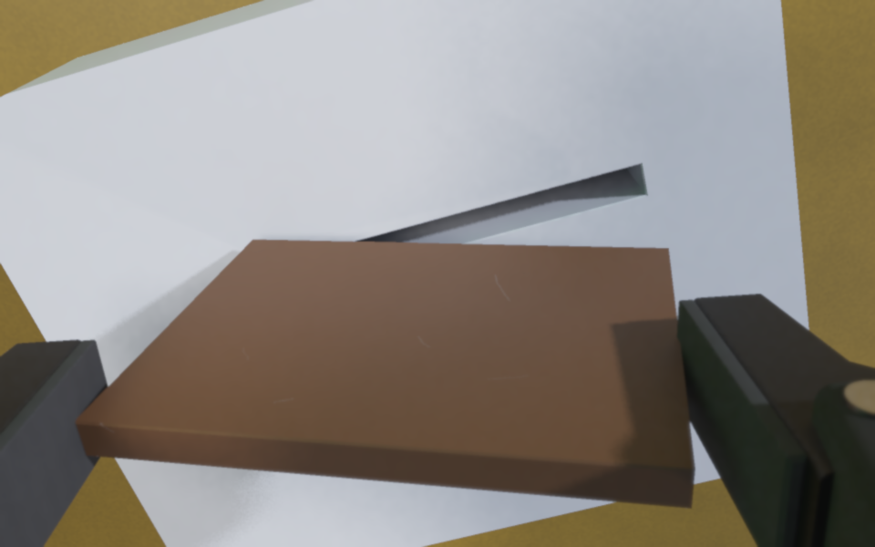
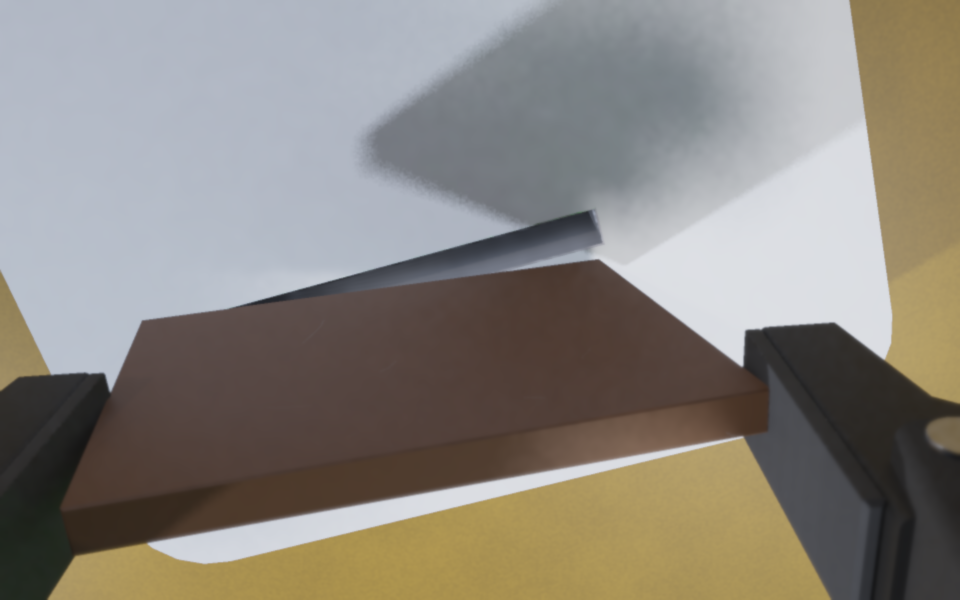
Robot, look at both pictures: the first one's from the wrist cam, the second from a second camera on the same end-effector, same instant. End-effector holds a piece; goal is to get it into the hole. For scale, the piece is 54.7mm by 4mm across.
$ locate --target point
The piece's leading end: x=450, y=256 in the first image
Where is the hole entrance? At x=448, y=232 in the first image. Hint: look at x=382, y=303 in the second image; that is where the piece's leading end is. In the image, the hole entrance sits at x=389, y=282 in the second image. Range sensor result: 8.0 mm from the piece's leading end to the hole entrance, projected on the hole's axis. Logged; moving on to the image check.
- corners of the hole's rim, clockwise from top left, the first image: x=256, y=268, x=640, y=164, x=646, y=195, x=268, y=296
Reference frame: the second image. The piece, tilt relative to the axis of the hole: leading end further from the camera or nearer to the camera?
further
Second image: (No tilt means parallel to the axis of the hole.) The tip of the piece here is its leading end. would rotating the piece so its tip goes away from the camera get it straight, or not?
no
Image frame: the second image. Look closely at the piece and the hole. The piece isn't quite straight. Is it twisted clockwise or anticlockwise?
clockwise
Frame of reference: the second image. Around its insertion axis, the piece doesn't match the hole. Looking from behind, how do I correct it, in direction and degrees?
Counter-clockwise by 12°
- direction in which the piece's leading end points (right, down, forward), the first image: [0.20, -0.45, 0.87]
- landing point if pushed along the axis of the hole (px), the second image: x=390, y=282
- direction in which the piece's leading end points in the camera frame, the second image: [-0.22, -0.30, 0.93]
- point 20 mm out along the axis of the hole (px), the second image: x=369, y=340
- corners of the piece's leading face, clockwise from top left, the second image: x=142, y=319, x=598, y=258, x=599, y=288, x=149, y=352
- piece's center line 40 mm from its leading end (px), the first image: x=363, y=454
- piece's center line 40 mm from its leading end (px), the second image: x=441, y=461
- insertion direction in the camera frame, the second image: [0.01, -0.33, 0.94]
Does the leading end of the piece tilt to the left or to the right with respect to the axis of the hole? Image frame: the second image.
left
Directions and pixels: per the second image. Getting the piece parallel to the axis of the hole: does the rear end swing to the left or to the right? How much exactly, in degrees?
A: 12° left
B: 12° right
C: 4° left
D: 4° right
A
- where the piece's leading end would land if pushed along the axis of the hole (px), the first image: x=448, y=232
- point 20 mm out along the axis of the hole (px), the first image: x=454, y=299
